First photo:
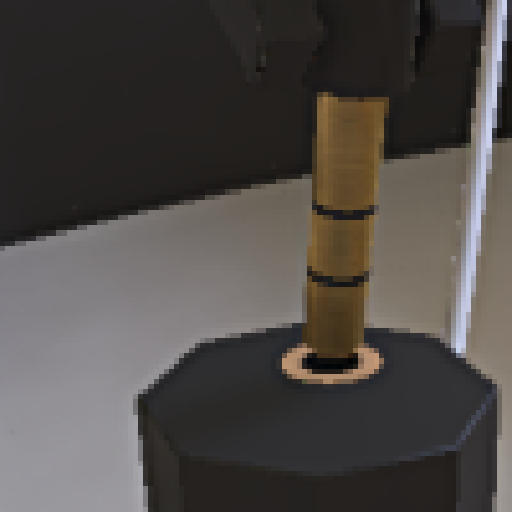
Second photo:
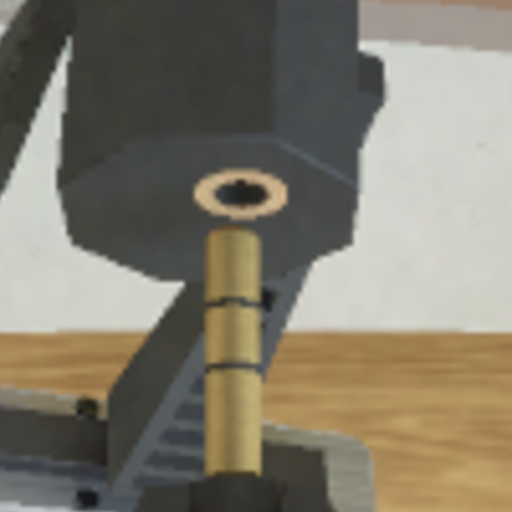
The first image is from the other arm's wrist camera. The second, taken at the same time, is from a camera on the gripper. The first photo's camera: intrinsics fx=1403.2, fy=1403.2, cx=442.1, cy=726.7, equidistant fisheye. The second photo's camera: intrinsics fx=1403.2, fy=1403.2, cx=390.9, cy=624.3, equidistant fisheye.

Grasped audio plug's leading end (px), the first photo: [332, 347]
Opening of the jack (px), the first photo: [330, 361]
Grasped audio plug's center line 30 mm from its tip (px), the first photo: [354, 79]
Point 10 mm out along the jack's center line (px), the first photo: [329, 276]
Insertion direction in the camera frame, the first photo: [-0.02, 0.77, 0.64]
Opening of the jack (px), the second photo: [241, 194]
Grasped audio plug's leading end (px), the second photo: [231, 232]
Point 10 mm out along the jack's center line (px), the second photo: [239, 270]
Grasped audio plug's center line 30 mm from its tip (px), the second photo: [233, 484]
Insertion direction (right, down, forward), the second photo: [-0.02, -0.98, 0.22]
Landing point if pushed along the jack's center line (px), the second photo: [231, 208]
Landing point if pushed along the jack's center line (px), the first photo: [333, 375]

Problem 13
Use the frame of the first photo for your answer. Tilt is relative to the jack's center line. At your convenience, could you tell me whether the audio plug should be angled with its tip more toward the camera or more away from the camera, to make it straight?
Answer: Toward

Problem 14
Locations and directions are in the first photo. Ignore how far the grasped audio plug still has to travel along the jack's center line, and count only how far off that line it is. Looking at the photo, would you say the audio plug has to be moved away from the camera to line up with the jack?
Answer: Yes

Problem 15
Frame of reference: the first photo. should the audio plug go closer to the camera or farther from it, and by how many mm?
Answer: farther from the camera, 3.5 mm

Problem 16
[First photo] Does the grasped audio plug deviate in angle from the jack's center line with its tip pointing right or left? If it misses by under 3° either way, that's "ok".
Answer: Left

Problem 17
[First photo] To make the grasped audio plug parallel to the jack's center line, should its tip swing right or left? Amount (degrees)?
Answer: Right, 5°
